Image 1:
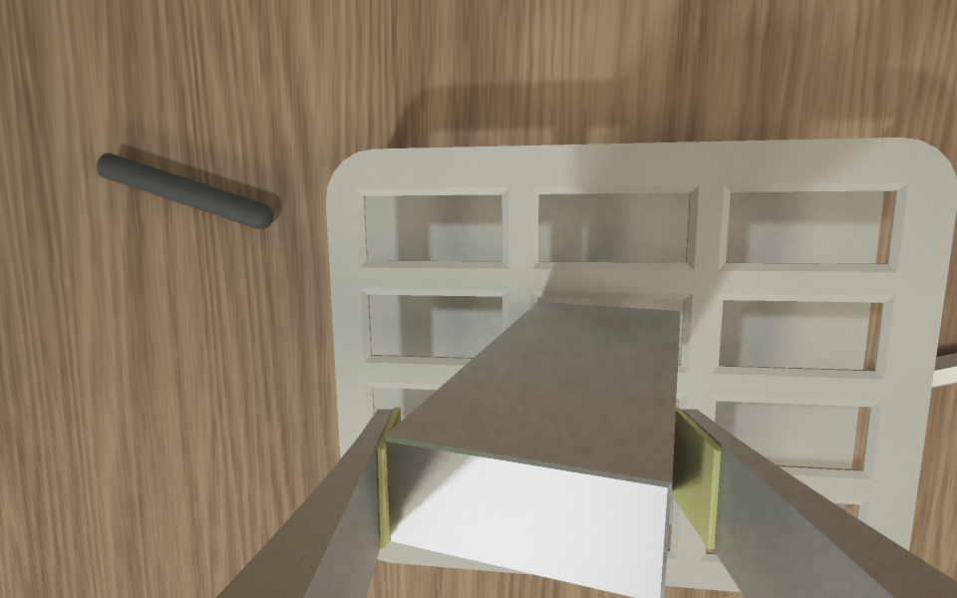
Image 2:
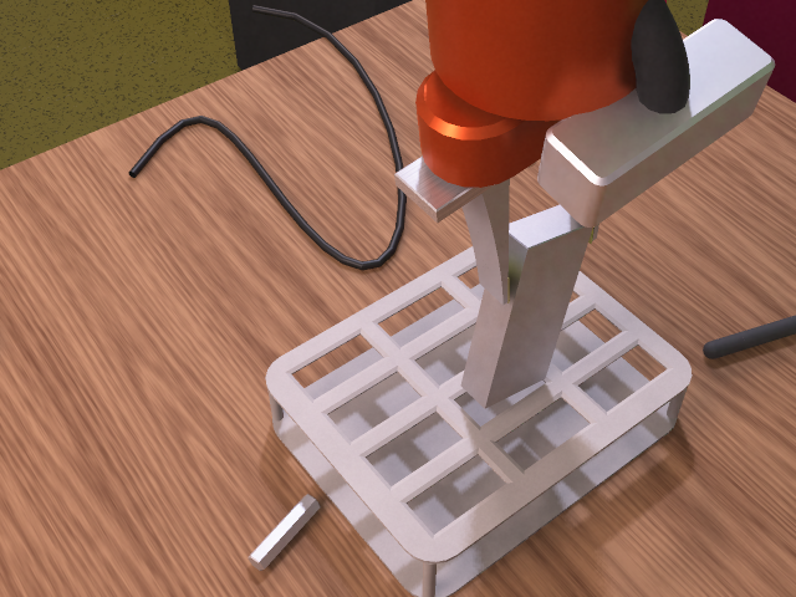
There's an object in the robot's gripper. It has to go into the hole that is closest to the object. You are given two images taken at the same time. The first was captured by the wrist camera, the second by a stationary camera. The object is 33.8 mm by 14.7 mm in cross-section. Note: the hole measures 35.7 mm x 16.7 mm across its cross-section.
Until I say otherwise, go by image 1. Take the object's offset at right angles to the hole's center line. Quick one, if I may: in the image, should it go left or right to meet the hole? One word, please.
right
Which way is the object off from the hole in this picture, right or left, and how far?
Left, 1.1 mm
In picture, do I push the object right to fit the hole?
Yes
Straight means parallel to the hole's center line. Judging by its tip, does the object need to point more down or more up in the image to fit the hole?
down
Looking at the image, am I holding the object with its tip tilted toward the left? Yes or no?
No
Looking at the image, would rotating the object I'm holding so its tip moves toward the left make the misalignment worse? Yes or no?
No
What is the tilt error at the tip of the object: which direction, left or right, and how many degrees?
Right, 12°
